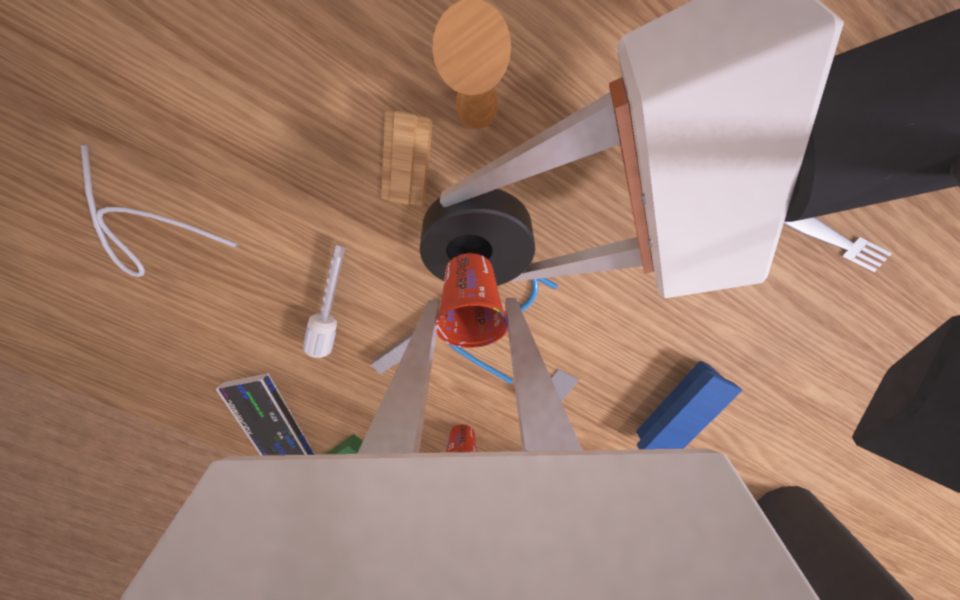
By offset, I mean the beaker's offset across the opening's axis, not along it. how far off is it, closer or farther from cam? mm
closer, 3.7 mm
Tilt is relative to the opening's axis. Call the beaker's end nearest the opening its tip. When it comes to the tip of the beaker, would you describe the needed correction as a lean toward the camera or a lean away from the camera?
Toward
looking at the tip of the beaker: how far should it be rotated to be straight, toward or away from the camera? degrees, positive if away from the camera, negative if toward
-6°
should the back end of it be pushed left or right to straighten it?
left
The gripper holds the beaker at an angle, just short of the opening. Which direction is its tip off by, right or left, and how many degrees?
Left, 2 degrees
